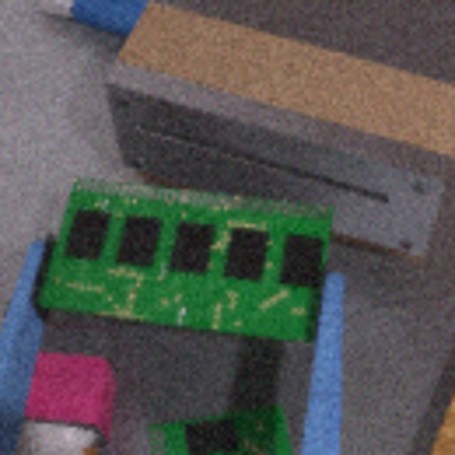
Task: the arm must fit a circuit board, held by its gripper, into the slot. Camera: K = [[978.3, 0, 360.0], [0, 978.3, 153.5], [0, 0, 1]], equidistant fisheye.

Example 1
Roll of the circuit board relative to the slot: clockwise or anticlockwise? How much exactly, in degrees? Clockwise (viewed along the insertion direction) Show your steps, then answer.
Across its leading end, its midline runs from (80, 179) to (328, 207)
Matched to the slot, that would run from (80, 176) to (328, 210)
So it's rolled about 2° anticlockwise
Answer: 2 degrees anticlockwise
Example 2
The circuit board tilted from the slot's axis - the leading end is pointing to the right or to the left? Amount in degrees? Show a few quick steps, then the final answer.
Leading end at (201, 193)
30 mm back along its center line: (179, 294)
If it were straight, that would be at (158, 290)
The difference has a component of 21.0 px to the right
At about 4.01 px/mm, that's 21.0 / 4.01 = 5.2 mm
Its tail end leans asin(5.2 / 30) = 10° that way, so its leading end points to the left
Answer: 10 degrees left
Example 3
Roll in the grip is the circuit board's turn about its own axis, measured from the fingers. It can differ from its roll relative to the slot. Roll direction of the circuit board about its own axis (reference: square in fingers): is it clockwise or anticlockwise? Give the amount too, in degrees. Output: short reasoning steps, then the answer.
Across its leading end, its midline runs from (80, 179) to (328, 207)
Square in the fingers, that would run from (81, 180) to (328, 205)
So it's rolled about 2° clockwise
Answer: 2 degrees clockwise
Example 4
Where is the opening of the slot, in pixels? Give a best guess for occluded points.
(260, 162)
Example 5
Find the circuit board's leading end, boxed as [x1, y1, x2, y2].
[80, 177, 328, 209]
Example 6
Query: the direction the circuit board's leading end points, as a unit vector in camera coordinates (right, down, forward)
[0.10, -0.82, 0.56]
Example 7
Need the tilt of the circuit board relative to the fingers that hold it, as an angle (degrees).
0
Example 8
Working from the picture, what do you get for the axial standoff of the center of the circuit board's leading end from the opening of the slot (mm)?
15.2
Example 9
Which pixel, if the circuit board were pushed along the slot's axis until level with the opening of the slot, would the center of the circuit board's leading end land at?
(222, 147)
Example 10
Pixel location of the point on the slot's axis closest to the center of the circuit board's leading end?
(240, 208)
